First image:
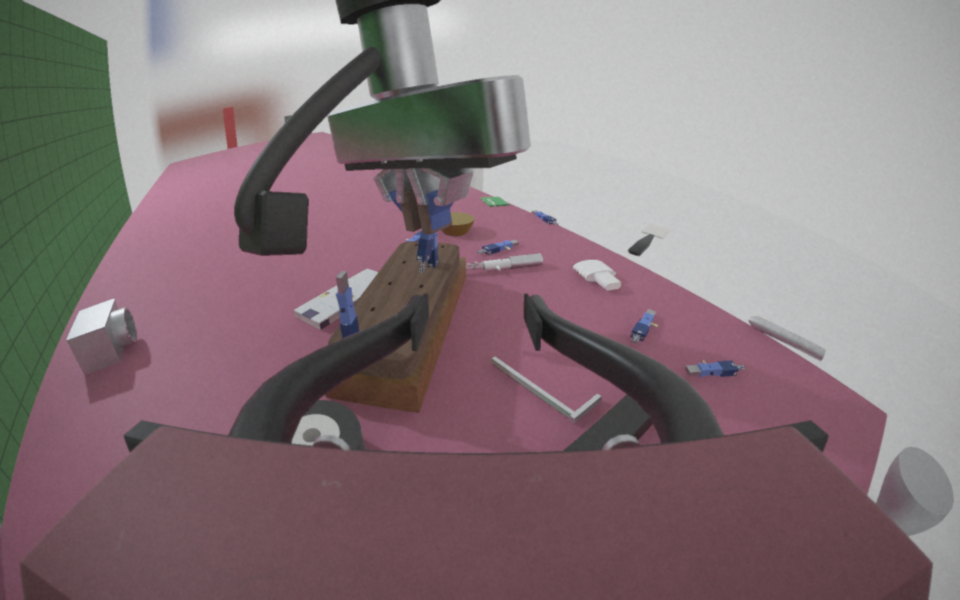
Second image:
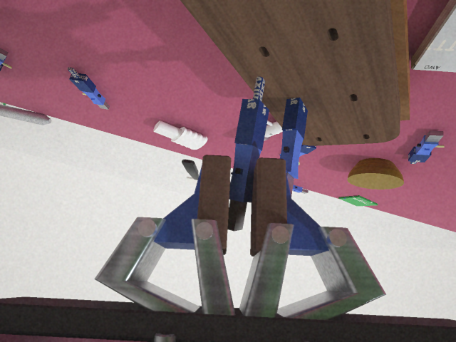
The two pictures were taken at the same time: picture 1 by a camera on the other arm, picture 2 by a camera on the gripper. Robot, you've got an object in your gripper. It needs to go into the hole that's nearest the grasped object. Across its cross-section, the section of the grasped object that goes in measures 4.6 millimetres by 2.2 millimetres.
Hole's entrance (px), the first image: (421, 286)
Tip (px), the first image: (421, 271)
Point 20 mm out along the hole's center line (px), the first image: (420, 259)
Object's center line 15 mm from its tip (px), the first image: (424, 250)
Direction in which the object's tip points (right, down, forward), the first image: [-0.17, 0.92, 0.34]
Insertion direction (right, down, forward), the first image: [-0.03, 0.85, 0.53]
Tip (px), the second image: (261, 79)
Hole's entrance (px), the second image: (264, 51)
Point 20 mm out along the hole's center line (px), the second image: (254, 102)
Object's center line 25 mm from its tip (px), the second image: (247, 152)
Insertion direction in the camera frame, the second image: [0.20, -0.93, 0.30]
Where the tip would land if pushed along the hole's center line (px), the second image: (265, 54)
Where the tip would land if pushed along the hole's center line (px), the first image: (422, 285)
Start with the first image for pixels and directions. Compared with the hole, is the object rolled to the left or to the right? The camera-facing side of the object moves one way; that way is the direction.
Left
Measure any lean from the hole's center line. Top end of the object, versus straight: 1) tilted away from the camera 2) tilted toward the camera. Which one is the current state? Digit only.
1
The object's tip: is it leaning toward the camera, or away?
toward
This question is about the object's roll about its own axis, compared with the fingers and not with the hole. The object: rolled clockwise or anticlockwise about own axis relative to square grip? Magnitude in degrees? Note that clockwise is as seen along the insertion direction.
24.8 deg anticlockwise
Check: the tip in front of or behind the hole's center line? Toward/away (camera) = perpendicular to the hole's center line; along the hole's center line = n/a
Behind
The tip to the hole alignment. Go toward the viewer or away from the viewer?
Toward
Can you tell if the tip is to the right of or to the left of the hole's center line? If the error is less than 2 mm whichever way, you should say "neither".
neither
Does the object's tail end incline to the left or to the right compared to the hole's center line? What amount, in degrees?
10.0 deg right
